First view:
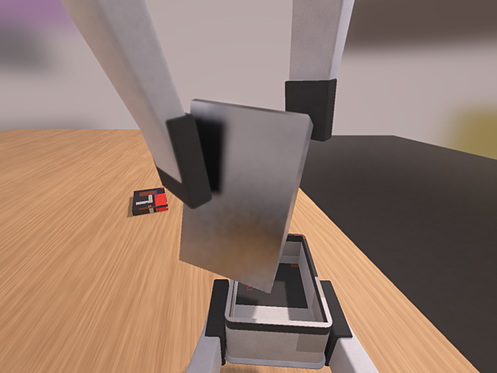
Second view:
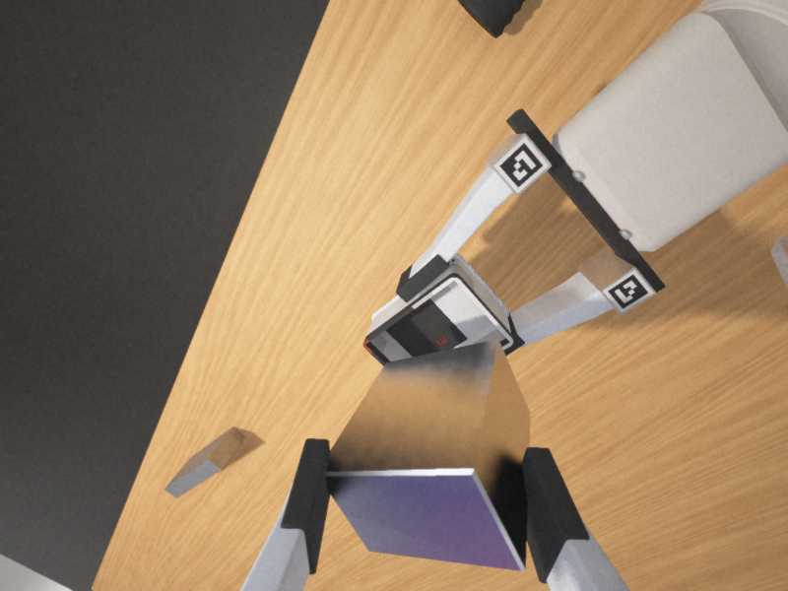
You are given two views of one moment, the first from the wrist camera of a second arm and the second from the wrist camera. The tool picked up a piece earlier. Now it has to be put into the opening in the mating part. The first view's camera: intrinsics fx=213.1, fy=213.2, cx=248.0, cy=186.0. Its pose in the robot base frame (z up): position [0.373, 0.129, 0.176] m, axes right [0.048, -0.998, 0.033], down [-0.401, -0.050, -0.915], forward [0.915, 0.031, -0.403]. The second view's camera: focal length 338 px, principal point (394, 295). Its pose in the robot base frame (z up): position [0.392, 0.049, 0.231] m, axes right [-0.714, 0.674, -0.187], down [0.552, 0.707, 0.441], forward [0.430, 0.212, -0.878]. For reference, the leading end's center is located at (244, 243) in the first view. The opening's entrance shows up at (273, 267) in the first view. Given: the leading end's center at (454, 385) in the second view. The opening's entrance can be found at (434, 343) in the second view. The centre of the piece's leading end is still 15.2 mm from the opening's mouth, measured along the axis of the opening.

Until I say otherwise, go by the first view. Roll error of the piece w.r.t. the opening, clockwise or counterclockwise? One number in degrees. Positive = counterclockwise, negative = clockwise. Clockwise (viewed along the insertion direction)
-16

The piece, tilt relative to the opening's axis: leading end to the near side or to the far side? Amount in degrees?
8° to the near side

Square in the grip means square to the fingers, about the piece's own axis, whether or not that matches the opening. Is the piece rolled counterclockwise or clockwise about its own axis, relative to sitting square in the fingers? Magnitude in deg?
30° counterclockwise

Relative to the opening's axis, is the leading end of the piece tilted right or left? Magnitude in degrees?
7° left

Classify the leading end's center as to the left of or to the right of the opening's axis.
left

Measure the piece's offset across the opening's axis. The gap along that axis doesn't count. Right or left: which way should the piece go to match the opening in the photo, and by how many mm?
Right, 16.6 mm
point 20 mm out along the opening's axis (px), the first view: (276, 237)
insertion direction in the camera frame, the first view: [-0.02, 0.91, 0.41]
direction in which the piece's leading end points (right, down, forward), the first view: [-0.16, 0.95, 0.28]
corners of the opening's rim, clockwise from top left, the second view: (365, 344), (454, 280), (510, 342), (417, 395)
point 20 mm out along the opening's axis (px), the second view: (431, 368)
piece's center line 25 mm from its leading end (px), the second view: (442, 423)
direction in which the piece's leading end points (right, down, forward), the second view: [0.36, -0.42, 0.83]
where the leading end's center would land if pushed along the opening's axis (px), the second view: (455, 365)
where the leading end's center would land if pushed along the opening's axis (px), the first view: (244, 265)

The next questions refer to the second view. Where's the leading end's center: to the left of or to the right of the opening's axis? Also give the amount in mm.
11.3 mm right

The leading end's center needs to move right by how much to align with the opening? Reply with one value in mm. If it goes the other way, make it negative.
-11.3
